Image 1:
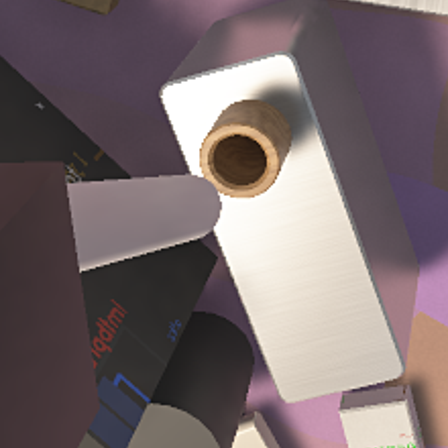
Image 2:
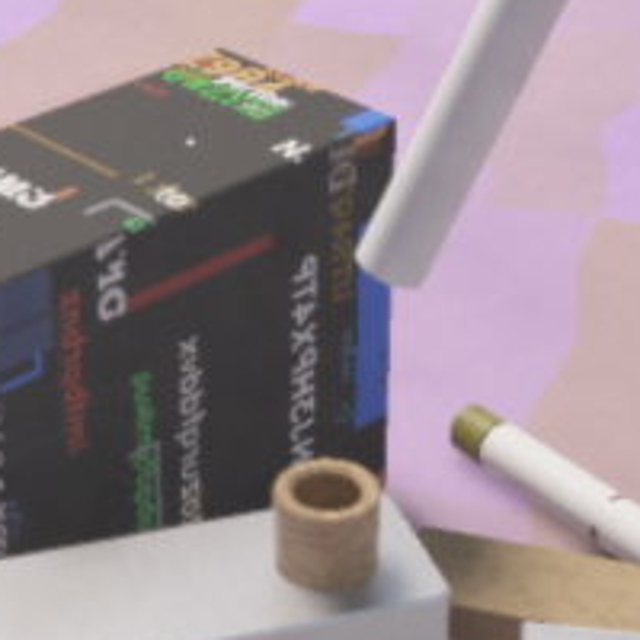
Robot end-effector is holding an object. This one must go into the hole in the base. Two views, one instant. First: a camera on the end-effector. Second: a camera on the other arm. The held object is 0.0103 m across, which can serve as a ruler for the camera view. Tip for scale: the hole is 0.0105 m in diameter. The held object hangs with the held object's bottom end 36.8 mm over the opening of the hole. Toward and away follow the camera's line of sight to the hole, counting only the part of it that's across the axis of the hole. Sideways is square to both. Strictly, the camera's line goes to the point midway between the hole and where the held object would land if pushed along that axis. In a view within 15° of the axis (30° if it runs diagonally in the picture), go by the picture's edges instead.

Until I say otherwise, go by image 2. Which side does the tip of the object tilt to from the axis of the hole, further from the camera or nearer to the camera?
Nearer
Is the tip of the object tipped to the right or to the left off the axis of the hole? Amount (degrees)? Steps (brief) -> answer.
Tip at (389, 268)
30 mm back along its center line: (481, 87)
If it were straight, that would be at (395, 72)
The difference has a component of 86.3 px to the right
At about 7.42 px/mm, that's 86.3 / 7.42 = 11.6 mm
Its back end leans asin(11.6 / 30) = 23° that way, so its tip points to the left
Answer: 23° left
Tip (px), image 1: (189, 206)
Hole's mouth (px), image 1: (238, 161)
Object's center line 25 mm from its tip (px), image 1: (142, 215)
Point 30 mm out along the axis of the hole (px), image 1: (200, 233)
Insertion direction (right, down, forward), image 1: [0.05, -0.30, 0.95]
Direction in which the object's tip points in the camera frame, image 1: [0.05, 0.09, 0.99]
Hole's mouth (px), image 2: (327, 488)
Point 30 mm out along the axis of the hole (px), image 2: (330, 310)
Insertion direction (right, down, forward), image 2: [0.00, 0.92, 0.39]
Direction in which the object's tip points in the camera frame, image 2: [-0.39, 0.85, 0.35]
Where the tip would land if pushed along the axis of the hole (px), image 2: (383, 489)
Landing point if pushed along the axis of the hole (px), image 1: (238, 121)
